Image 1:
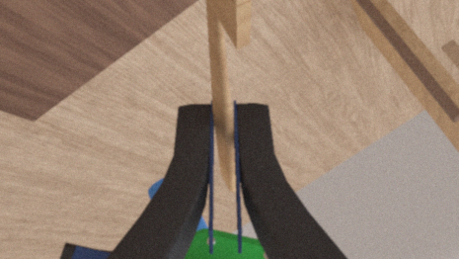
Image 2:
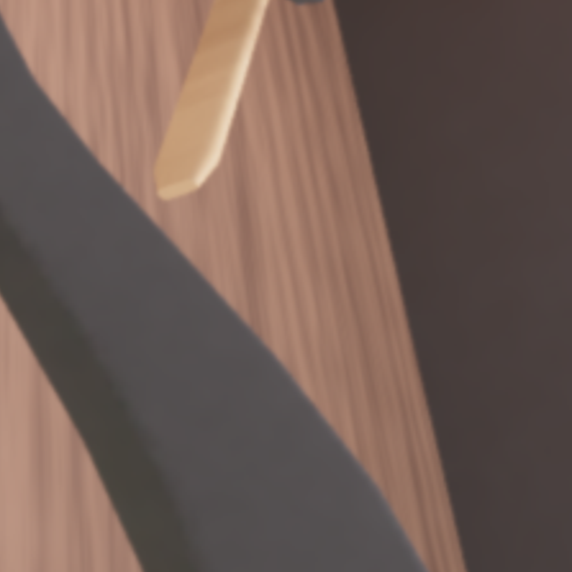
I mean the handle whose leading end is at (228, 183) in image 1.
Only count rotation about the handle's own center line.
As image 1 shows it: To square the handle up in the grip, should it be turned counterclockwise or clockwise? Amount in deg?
clockwise, 26°
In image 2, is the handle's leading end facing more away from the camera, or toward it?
toward
